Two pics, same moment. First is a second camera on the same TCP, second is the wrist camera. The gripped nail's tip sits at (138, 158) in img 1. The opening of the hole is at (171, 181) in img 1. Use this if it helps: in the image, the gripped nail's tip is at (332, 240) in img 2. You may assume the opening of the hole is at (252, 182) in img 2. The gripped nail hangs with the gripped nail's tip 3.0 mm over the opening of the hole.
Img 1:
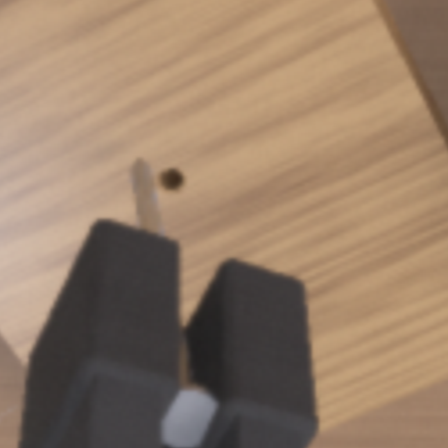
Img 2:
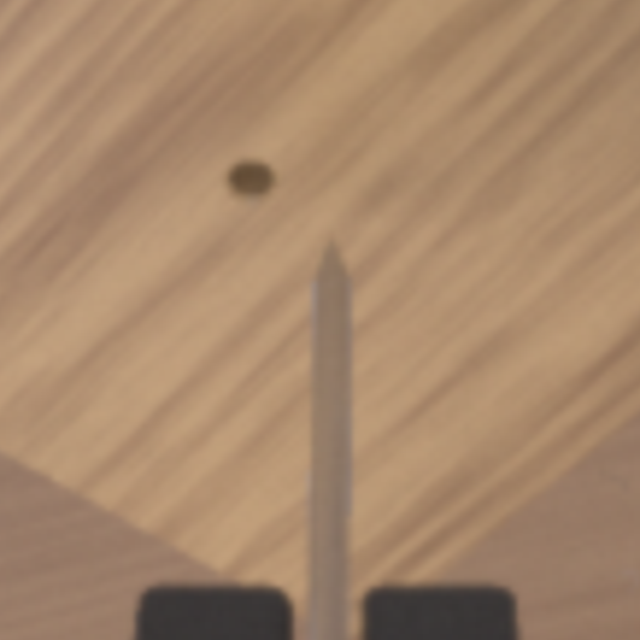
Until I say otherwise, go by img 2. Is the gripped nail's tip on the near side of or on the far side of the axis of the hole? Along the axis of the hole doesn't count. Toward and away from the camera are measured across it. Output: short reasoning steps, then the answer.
Img 2: tip at (332, 240), hole at (252, 182)
Img 1: tip at (138, 158), hole at (171, 181)
Let g be the gap along the axis, d the offset away from img 2's camera, and s the offset to the right in img 2
s ≈ 6.0 mm
In img 2 it looks 4.2 mm out along the axis: 0.6 g + 0.8 d - 0.02 s = 4.2
In img 1 it looks -3.1 mm out along the axis: 0.51 g - 0.78 d - 0.37 s = -3.1
Solving: g = 3.0 mm, d = 3.1 mm
Final answer: Far side
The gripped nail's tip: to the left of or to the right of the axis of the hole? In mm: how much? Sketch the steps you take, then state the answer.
Tip at (332, 240), hole at (252, 182)
Gap along the axis ≈ 3.0 mm
Pushed straight in, it lands at (331, 215)
Its miss has a component of 79.9 px right
Scale that way ≈ 13.3 px/mm
Offset = 79.9 / 13.3 = 6.0 mm
Final answer: 6.0 mm right
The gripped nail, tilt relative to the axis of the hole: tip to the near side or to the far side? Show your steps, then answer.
If it were straight, the gripped nail would be seen about 38° from end-on
It's seen about 46° from end-on
Its back end leans 46 - 38 = 8° to the far side, so its tip points to the near side
Final answer: Near side
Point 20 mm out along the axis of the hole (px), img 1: (175, 264)
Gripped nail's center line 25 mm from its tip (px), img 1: (154, 242)
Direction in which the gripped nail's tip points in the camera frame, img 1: [-0.10, -0.40, 0.91]
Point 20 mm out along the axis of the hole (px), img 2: (248, 358)
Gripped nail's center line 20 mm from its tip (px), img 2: (330, 448)
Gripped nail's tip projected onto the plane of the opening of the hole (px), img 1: (138, 147)
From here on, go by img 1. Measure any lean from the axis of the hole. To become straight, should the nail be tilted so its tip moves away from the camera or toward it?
It should be tilted so its tip moves toward the camera.
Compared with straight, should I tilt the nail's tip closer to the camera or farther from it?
Closer to the camera.
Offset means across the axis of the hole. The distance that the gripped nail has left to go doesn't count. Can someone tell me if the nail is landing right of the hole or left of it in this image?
It's landing left of it.
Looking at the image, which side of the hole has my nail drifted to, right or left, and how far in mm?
Left, 4.2 mm
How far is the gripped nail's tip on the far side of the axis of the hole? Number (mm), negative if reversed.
-5.3
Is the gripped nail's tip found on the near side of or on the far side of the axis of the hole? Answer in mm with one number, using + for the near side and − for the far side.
5.3
